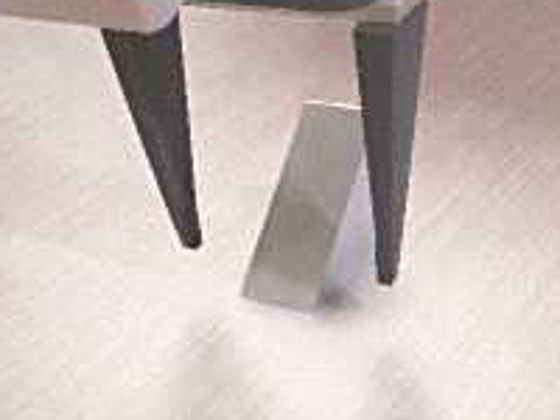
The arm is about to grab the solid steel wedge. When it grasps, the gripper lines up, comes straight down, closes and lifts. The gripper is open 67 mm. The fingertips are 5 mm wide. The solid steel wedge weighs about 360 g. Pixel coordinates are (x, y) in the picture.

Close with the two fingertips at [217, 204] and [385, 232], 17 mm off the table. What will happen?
It's held firmly, and lifts cleanly.
